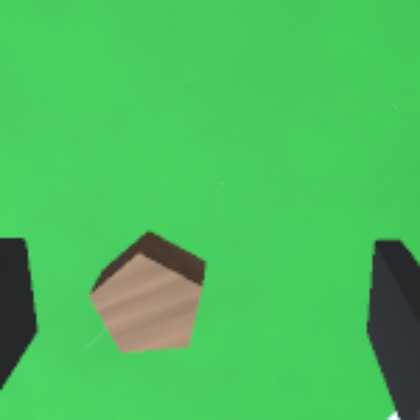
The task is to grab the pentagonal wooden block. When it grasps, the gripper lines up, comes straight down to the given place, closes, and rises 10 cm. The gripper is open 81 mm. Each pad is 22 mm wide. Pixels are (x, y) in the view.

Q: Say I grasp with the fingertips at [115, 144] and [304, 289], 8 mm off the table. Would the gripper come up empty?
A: Yes.
